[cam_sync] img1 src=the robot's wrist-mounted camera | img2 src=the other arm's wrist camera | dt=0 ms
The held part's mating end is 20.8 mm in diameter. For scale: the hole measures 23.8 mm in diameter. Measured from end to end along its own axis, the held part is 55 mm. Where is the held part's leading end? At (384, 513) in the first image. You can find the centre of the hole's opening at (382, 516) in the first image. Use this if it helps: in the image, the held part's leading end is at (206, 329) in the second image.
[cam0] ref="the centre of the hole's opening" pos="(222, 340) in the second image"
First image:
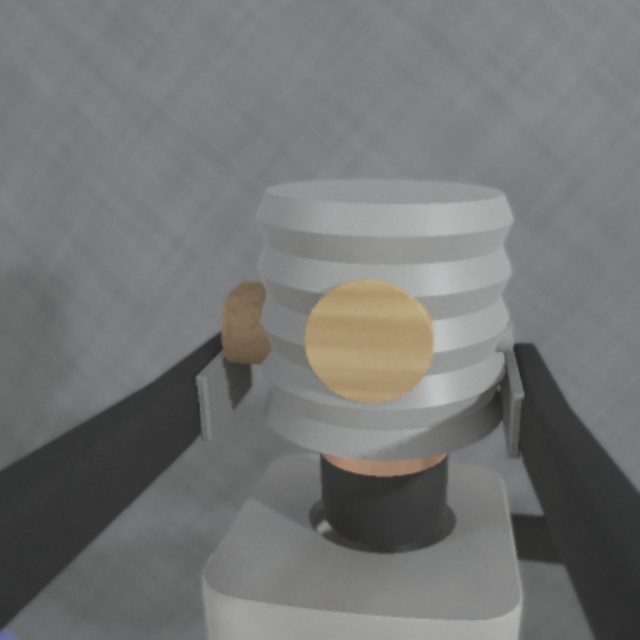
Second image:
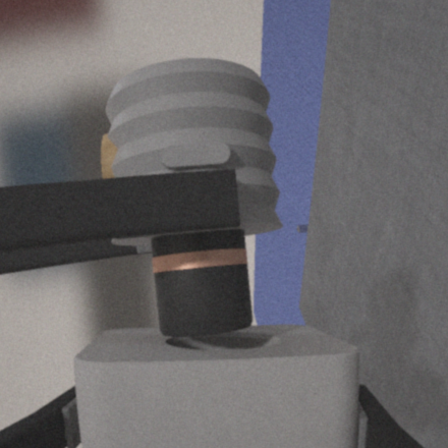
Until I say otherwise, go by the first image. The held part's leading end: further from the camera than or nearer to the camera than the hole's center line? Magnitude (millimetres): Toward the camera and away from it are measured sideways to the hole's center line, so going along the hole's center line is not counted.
3.6 mm nearer

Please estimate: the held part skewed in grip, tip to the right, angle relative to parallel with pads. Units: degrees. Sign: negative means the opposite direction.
0.0

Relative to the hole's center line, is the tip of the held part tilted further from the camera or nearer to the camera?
further

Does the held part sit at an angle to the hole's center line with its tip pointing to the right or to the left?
right
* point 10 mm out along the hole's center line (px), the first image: (383, 466)
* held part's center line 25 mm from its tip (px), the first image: (383, 380)
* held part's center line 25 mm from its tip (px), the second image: (195, 216)
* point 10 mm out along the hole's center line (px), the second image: (222, 295)
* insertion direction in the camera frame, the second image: [0.01, 1.00, 0.04]
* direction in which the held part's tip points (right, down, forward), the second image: [0.10, 0.99, 0.04]
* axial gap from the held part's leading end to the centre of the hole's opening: 2.6 mm
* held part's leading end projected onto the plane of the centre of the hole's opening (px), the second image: (207, 340)
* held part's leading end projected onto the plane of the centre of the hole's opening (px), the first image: (384, 526)
